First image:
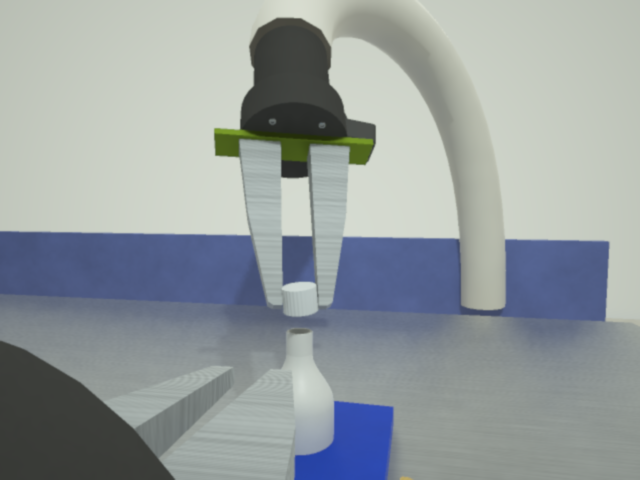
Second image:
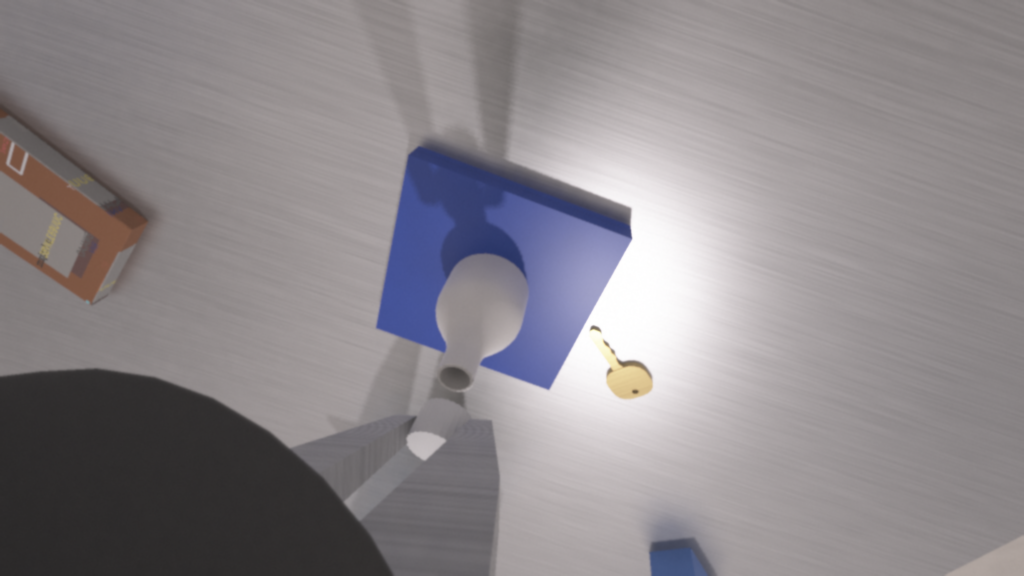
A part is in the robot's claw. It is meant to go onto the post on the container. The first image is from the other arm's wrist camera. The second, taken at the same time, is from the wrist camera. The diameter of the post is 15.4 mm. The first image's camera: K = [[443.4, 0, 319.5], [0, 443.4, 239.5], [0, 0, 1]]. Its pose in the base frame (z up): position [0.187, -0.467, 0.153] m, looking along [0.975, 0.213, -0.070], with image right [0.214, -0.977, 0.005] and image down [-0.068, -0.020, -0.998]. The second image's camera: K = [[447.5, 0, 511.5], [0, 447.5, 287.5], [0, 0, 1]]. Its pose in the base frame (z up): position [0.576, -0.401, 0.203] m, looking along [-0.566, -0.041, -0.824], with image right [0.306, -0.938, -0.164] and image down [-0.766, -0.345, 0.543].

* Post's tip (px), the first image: (299, 331)
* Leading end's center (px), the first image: (301, 310)
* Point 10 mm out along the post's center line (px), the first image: (299, 314)
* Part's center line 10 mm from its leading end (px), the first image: (299, 294)
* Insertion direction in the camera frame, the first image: [-0.01, 1.00, 0.07]
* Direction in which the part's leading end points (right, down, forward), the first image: [0.08, 0.98, 0.16]
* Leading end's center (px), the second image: (447, 415)
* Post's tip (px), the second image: (454, 378)
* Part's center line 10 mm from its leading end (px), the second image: (437, 438)
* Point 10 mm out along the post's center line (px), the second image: (447, 397)
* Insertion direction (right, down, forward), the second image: [0.16, -0.54, 0.82]
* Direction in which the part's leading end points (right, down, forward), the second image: [0.26, -0.60, 0.76]
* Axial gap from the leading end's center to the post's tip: 13.7 mm
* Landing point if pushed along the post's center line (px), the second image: (457, 389)
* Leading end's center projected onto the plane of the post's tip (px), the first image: (300, 333)
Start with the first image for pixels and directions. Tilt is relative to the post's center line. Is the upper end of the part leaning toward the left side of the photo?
Yes
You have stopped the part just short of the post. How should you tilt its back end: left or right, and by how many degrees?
Right, 5.3°
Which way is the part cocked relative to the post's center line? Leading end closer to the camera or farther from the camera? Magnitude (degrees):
Farther, 4.9°
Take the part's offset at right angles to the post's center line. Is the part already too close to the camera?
Yes
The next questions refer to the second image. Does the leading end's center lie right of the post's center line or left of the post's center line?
Right
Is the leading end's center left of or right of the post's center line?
Right
